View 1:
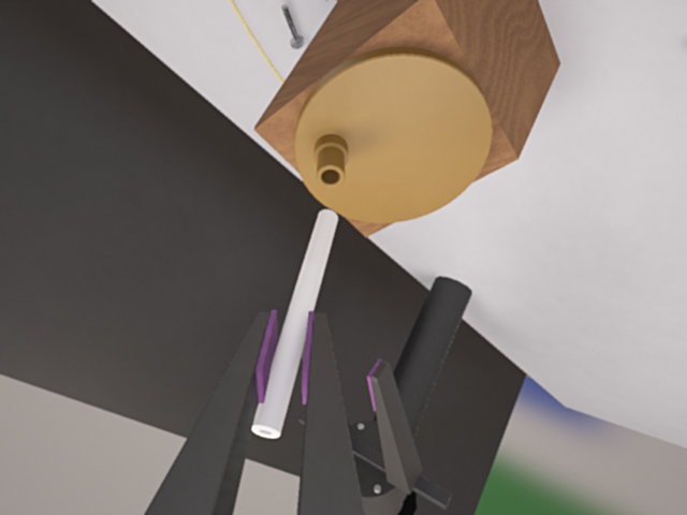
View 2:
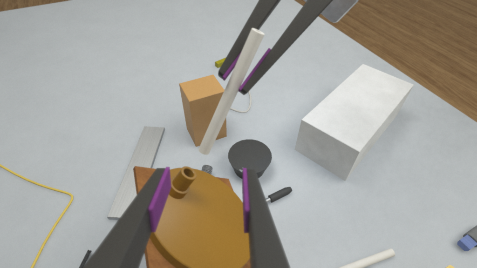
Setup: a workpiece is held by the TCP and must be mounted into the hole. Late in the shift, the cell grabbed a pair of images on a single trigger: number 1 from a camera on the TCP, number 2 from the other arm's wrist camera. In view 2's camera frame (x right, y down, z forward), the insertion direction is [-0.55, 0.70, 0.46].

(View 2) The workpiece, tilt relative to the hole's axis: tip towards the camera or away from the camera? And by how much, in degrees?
Towards, 0.9 deg
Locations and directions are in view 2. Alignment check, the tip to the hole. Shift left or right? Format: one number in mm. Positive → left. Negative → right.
-0.8
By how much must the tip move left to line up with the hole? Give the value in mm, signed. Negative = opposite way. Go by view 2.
-0.8
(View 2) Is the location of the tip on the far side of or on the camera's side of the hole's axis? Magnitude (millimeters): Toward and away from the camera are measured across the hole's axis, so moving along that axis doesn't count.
Camera's side, 1.5 mm
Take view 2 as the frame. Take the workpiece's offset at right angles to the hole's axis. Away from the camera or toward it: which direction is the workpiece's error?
Toward the camera.
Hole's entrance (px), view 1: x=330, y=177
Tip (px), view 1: x=328, y=217
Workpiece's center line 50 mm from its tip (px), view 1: x=303, y=303
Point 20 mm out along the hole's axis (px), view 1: x=330, y=204
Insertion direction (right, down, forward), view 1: [0.00, -0.77, 0.64]
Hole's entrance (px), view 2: x=189, y=172
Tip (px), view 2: x=203, y=151
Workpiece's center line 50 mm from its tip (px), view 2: x=228, y=97
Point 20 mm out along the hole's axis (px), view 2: x=200, y=156
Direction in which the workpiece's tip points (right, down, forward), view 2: [-0.40, 0.80, 0.44]
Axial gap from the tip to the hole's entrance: 27.3 mm
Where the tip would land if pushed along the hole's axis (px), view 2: x=187, y=172
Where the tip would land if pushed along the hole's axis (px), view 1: x=329, y=179
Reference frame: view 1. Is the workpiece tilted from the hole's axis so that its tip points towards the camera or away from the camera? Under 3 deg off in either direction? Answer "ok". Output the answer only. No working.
ok
